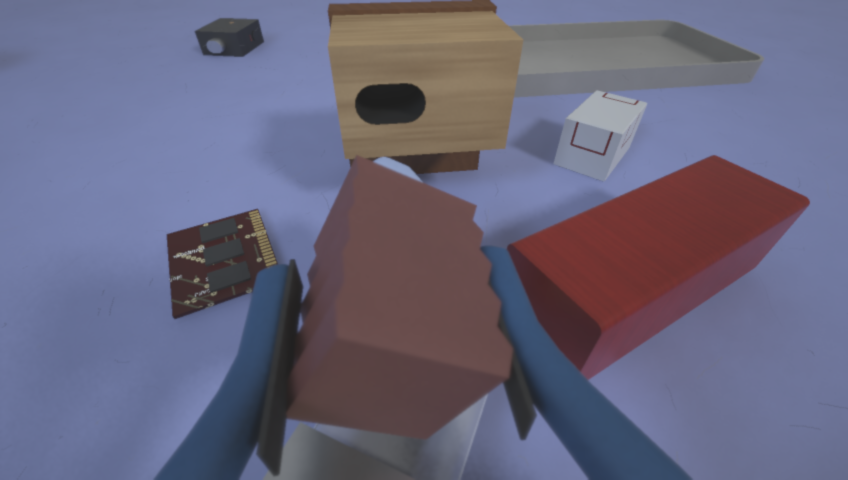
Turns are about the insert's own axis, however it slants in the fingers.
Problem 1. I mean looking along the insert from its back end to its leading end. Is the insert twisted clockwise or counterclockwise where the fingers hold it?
clockwise
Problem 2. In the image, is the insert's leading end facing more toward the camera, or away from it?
away
